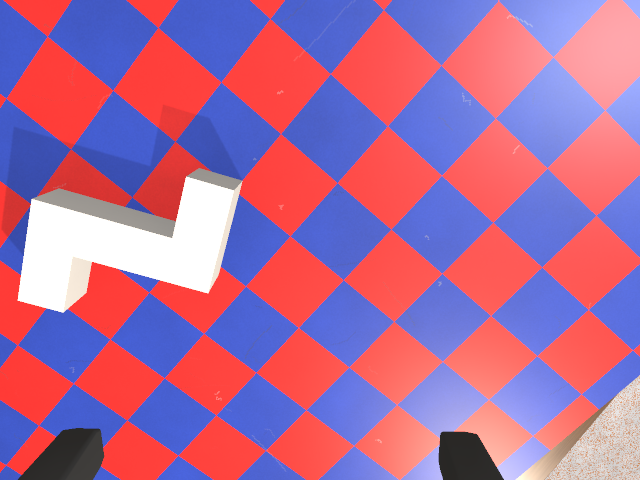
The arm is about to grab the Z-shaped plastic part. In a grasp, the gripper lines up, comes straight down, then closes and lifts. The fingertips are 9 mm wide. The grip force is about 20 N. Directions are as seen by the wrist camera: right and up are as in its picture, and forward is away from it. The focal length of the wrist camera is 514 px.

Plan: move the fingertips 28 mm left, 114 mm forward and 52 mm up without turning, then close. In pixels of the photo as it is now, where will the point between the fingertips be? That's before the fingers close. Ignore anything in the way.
(228, 212)

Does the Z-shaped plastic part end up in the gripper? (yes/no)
no
